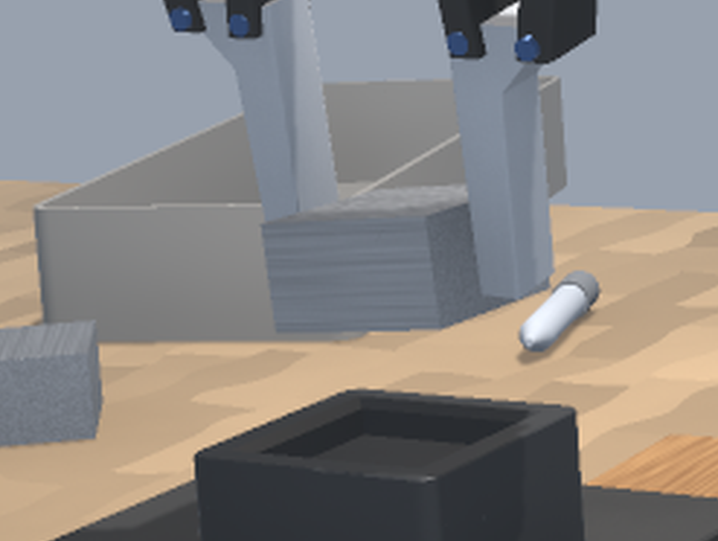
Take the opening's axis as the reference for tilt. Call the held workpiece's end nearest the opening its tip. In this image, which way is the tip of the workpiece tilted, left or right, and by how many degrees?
Right, 4 degrees

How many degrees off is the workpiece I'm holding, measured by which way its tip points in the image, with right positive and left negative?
4°

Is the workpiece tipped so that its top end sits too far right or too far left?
left

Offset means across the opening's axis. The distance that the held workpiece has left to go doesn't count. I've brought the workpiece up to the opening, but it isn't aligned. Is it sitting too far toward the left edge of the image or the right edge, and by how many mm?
The right edge, 7 mm

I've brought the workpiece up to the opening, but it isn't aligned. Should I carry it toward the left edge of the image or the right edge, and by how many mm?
The left edge, 7 mm

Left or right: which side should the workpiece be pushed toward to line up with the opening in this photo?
left

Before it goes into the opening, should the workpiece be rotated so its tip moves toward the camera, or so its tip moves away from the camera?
It should be rotated so its tip moves away from the camera.

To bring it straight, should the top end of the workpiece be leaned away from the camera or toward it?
Lean it 3 degrees toward the camera.
